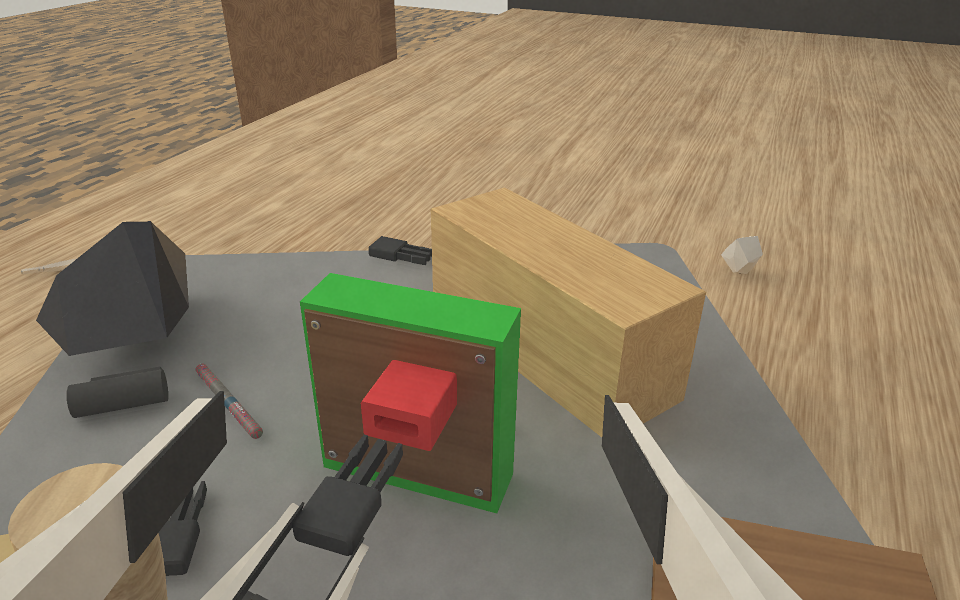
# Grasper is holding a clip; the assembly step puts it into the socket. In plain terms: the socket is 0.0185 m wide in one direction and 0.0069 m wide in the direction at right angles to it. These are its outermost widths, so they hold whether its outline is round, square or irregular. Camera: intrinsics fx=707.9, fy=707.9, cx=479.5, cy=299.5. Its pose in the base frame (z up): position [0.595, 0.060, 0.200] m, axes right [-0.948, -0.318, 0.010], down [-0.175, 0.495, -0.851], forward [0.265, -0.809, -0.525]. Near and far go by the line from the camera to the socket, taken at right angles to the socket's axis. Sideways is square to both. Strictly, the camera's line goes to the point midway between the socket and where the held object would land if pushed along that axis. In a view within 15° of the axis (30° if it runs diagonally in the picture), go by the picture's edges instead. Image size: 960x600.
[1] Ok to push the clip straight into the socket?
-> Yes. It's lined up and straight, so push it straight in.
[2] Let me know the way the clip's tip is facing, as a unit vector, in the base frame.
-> [0.00, -1.00, 0.00]
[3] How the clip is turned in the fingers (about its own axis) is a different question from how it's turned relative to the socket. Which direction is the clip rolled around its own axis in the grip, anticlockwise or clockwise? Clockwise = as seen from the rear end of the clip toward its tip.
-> Anticlockwise
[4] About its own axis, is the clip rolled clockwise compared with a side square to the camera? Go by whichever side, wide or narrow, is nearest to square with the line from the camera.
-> No
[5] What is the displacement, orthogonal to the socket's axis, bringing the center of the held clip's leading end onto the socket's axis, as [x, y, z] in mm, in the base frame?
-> [-0.1, 0.0, -0.4]
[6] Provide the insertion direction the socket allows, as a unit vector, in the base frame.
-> [0.00, -1.00, 0.00]
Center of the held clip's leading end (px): (383, 444)
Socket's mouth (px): (396, 426)
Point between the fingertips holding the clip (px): (329, 528)
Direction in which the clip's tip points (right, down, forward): [0.32, -0.49, 0.81]
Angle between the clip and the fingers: 0.1°
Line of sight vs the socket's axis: 48.1°
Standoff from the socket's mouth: 11 mm
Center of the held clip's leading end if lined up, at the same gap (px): (383, 445)
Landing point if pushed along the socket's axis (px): (395, 425)
